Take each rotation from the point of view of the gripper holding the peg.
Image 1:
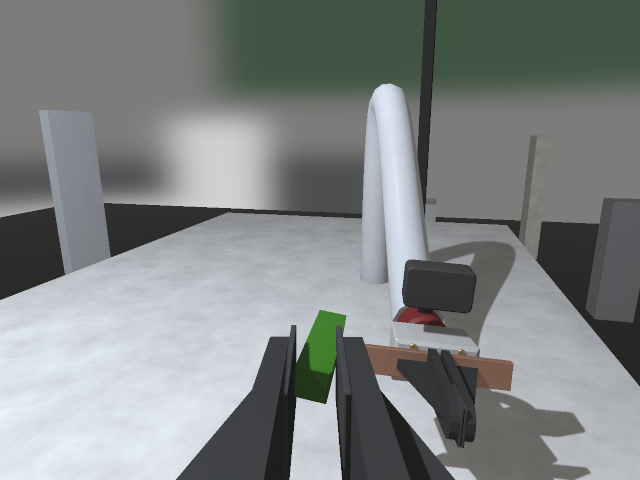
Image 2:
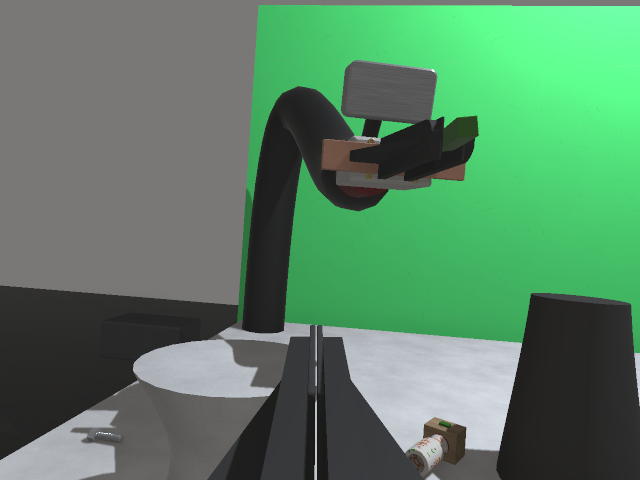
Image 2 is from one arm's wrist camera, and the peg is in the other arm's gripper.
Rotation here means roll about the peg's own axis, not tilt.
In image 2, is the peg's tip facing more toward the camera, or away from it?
toward
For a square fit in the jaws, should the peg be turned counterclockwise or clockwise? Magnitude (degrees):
counterclockwise, 9°
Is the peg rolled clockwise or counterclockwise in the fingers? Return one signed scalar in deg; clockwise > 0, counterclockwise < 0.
9
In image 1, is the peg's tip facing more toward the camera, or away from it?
away
